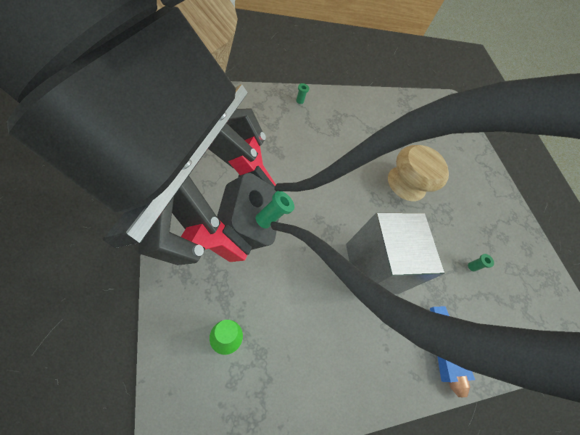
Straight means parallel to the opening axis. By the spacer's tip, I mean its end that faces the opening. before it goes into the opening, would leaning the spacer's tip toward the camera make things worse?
yes

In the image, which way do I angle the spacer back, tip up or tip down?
Tip up

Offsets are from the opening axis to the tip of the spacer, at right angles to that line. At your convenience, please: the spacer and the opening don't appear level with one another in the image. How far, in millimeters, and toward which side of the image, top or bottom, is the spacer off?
Toward the bottom, 11.9 mm

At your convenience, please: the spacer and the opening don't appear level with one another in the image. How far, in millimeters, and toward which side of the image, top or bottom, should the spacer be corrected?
Toward the top, 11.9 mm

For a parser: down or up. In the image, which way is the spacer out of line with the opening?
down
